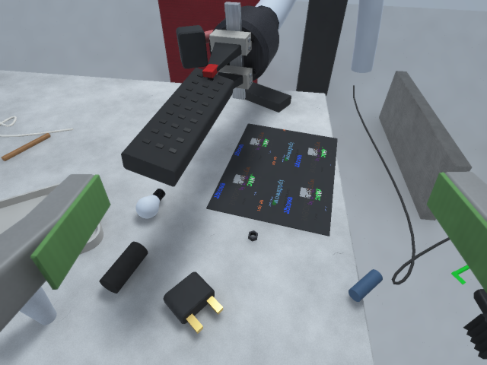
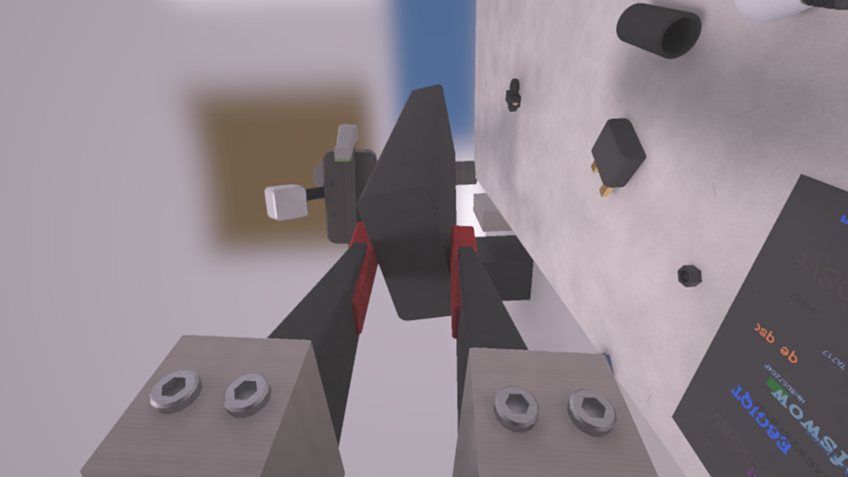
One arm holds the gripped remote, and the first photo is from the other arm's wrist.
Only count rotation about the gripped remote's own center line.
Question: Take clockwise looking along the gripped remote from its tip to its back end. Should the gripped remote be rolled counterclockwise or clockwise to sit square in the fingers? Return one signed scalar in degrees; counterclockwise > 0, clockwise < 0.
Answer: 14

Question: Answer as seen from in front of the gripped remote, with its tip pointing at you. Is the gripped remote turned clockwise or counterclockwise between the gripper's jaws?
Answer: Clockwise

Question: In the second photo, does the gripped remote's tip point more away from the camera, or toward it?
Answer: Away

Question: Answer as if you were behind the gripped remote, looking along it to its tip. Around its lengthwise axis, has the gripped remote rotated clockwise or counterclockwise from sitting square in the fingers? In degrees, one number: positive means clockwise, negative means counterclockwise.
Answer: -14
